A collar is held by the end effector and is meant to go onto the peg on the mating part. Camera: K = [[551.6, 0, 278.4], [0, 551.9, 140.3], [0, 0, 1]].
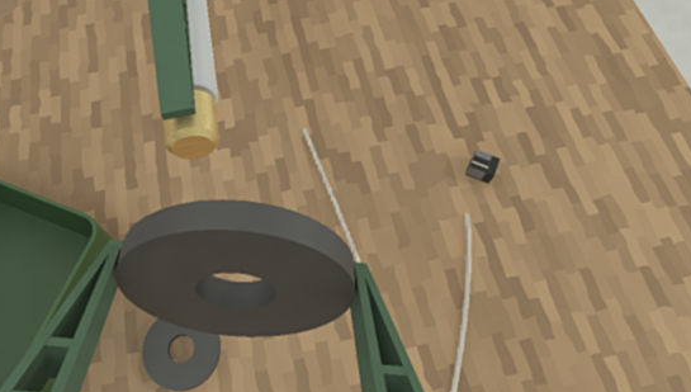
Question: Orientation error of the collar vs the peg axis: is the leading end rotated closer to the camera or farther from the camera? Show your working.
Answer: If it were straight, the collar would be seen about 68° from end-on
It's seen about 63° from end-on
Its rear end leans 68 - 63 = 5° closer to the camera, so its leading end points farther from the camera
Answer: farther
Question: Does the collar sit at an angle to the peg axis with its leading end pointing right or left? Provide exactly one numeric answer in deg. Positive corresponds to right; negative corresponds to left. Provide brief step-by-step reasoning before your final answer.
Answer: Leading end at [238, 263]
10 mm back along its center line: [234, 305]
If it were straight, that would be at [243, 306]
The difference has a component of 9.5 px left
At about 4.61 px/mm, that's 9.5 / 4.61 = 2.1 mm
Its rear end leans asin(2.1 / 10) = 12° that way, so its leading end points right
Answer: 12
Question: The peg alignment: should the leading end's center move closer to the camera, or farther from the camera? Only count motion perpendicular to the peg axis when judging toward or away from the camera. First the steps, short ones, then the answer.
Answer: Leading end at [238, 263], peg at [193, 147]
Gap along the axis ≈ 36.0 mm
Pushed straight on, it lands at [222, 135]
Its miss has a component of 9.0 px closer to the camera
Scale that way ≈ 2.12 px/mm
Offset = 9.0 / 2.12 = 4.2 mm
Answer: farther
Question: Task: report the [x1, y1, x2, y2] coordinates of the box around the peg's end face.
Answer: [171, 135, 214, 159]
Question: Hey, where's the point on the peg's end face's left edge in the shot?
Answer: [171, 150]
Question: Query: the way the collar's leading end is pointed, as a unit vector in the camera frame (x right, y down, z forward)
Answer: [0.05, -0.76, 0.65]
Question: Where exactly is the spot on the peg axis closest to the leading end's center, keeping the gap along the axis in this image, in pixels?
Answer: [204, 275]
